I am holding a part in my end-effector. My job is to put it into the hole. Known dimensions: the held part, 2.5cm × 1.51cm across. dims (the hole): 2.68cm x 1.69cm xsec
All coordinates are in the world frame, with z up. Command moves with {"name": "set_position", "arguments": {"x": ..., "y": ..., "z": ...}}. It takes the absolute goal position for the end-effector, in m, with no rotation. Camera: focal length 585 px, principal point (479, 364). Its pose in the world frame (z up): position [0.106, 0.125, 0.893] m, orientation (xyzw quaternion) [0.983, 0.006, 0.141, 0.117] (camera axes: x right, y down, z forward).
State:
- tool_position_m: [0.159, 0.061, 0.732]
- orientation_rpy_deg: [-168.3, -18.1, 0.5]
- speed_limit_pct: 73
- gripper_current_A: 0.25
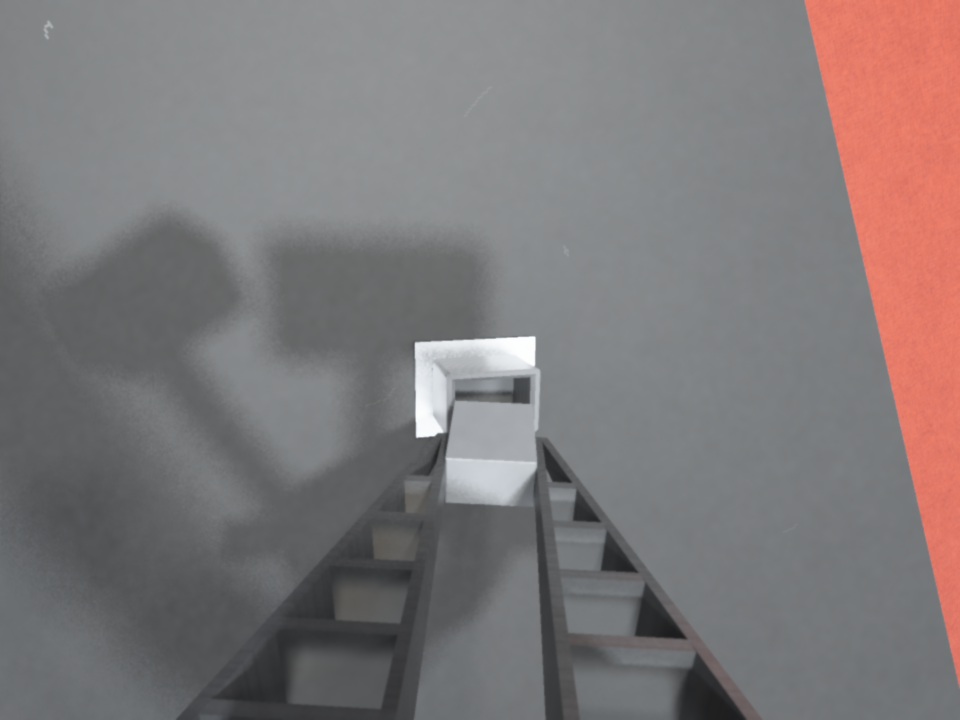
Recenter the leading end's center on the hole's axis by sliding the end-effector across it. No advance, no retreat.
{"name": "set_position", "arguments": {"x": 0.162, "y": 0.065, "z": 0.732}}
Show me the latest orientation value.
[-168.3, -18.1, 0.5]
